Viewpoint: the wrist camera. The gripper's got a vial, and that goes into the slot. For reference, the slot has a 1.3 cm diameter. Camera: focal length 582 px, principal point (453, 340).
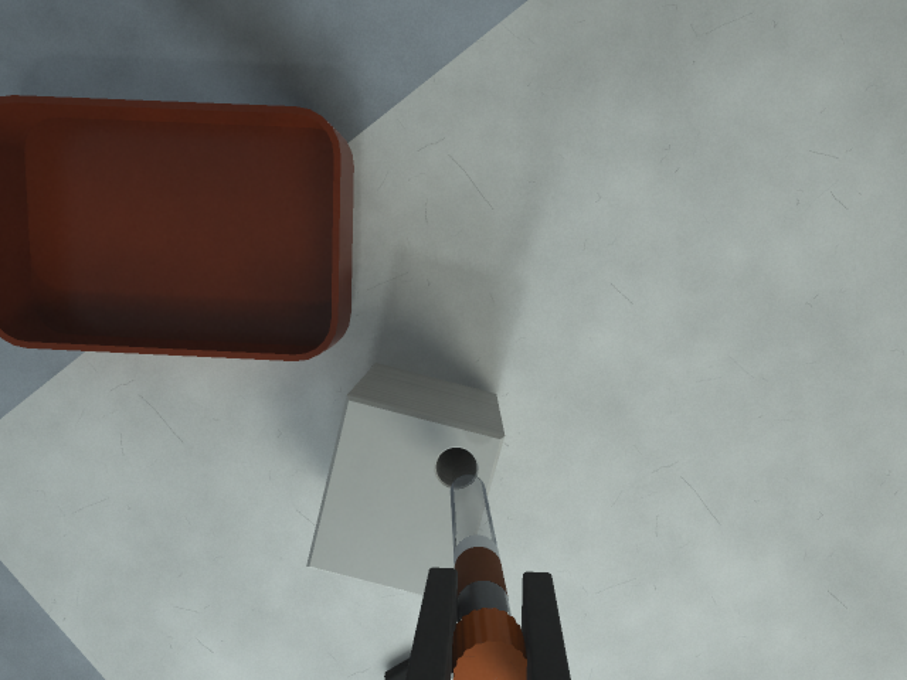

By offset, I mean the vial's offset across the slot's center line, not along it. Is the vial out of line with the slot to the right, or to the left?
right
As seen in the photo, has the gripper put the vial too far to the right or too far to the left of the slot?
It has put it too far to the right.
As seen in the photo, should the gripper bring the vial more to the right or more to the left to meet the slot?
It should bring it more to the left.
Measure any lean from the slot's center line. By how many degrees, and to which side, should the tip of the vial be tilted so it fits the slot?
3.2° to the right
